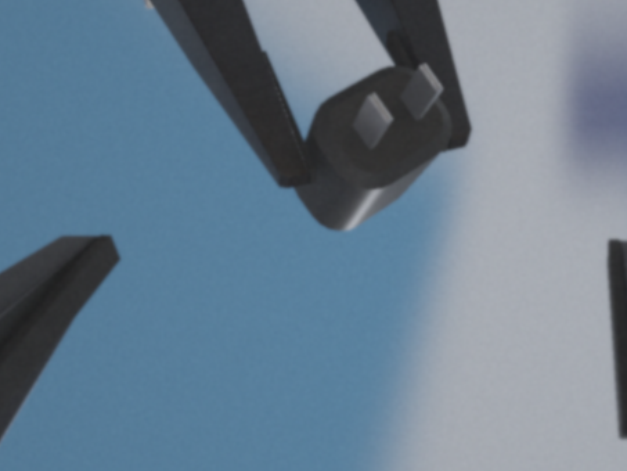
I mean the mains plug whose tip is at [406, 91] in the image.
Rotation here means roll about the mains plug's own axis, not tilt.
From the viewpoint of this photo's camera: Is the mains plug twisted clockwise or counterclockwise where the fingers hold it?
counterclockwise
